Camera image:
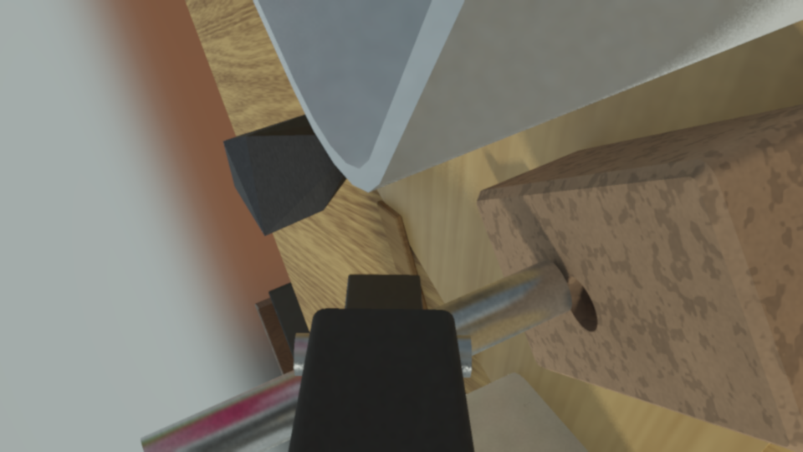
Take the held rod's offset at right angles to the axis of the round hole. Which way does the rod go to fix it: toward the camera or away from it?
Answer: Toward the camera, 3 mm.

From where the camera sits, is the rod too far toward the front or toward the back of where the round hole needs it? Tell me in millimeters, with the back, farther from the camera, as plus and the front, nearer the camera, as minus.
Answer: +3 mm

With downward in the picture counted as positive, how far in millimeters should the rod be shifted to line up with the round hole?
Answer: +5 mm

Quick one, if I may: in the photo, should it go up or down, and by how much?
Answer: Down, 5 mm

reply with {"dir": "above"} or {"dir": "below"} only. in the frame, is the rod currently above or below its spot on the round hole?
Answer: {"dir": "above"}
